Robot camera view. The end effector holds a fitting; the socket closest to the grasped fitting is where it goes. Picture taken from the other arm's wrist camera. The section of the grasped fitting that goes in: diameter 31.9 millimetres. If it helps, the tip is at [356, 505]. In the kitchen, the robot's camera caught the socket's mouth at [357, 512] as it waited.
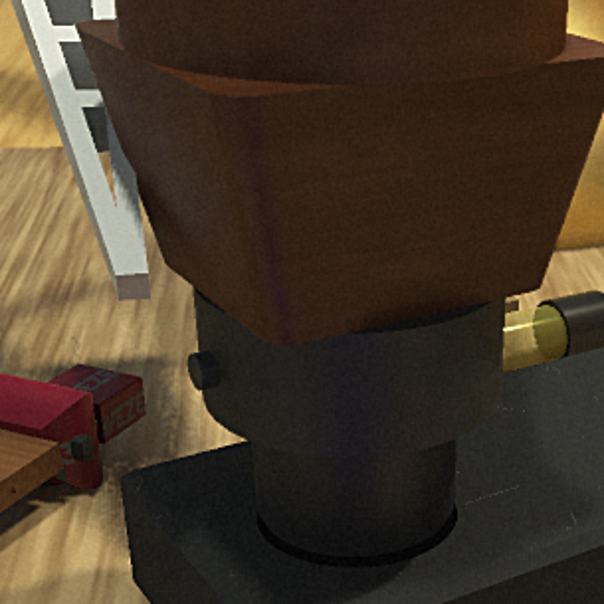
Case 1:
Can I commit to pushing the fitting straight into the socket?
Yes. It's lined up and straight, so push it straight in.
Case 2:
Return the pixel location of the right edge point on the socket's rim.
[457, 509]
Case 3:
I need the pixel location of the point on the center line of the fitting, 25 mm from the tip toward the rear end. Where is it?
[353, 363]
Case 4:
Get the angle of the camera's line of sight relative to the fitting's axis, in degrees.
59 degrees
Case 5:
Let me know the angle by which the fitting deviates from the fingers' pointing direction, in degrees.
54 degrees
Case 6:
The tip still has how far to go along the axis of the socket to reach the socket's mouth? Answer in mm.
1.3 mm
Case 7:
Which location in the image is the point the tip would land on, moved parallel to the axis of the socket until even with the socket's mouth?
[356, 512]
